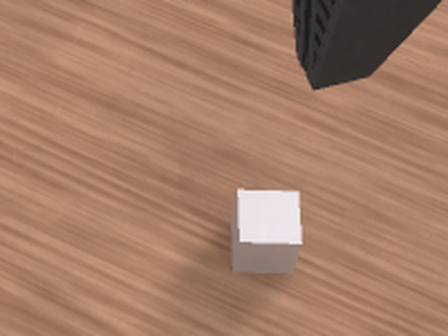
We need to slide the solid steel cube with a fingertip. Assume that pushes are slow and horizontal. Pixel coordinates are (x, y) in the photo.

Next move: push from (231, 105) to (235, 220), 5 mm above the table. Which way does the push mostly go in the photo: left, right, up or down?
down

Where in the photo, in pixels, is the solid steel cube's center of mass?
(265, 232)

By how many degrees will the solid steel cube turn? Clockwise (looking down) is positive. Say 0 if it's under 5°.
-20
